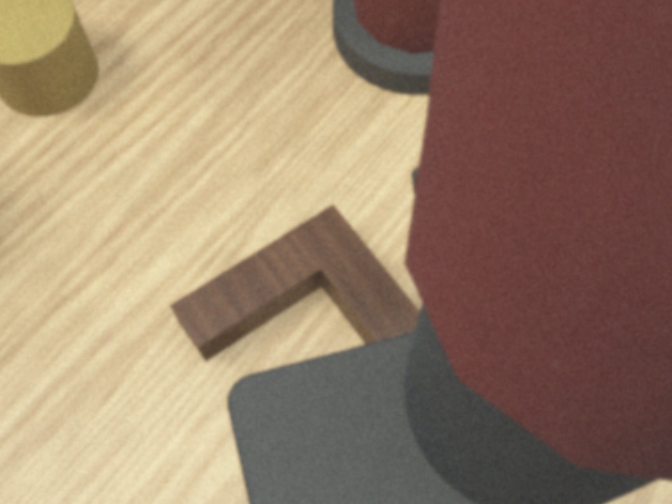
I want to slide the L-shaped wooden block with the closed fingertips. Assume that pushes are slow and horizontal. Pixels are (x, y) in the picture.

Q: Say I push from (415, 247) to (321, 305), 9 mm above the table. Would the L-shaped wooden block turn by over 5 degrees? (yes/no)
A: no
